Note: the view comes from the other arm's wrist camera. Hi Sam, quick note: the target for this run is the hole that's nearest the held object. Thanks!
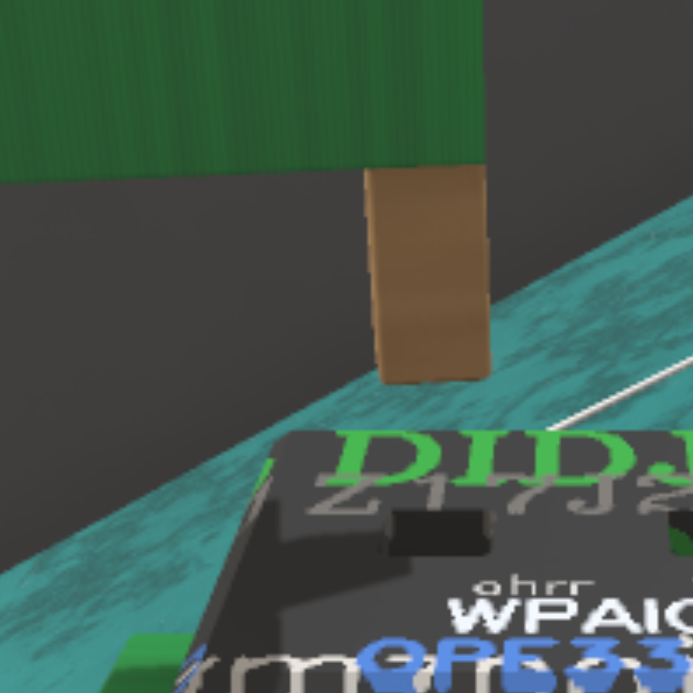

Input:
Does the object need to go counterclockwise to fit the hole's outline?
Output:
No
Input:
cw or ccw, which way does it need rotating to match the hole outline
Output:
cw
